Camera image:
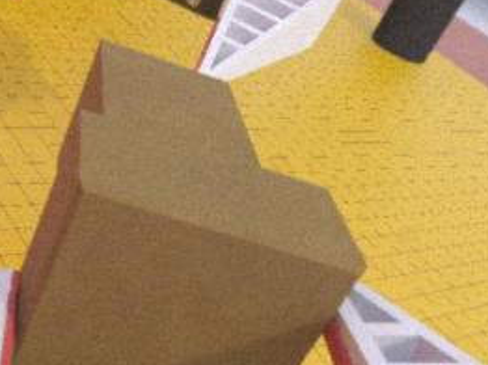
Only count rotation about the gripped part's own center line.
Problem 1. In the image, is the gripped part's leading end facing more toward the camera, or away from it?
Away
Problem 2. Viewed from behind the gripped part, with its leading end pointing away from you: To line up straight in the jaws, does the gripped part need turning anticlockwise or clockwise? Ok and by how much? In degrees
Anticlockwise, 20°
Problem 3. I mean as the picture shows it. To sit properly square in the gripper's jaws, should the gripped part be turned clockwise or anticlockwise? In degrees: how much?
Anticlockwise, 20°
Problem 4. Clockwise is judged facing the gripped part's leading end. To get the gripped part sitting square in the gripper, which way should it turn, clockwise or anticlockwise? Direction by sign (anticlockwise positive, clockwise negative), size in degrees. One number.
-20
